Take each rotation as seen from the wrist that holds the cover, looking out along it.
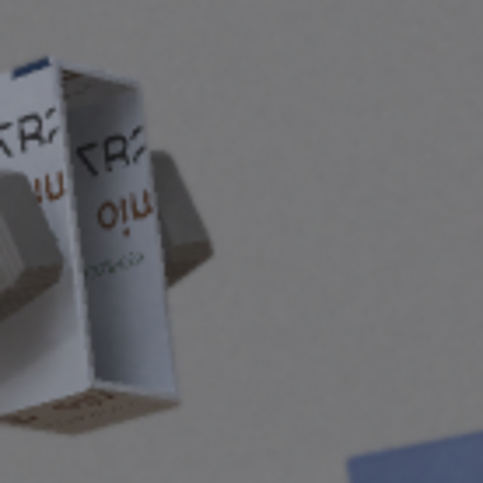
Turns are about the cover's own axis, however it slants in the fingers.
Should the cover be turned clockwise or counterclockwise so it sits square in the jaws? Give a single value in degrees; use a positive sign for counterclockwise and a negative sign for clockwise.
-13
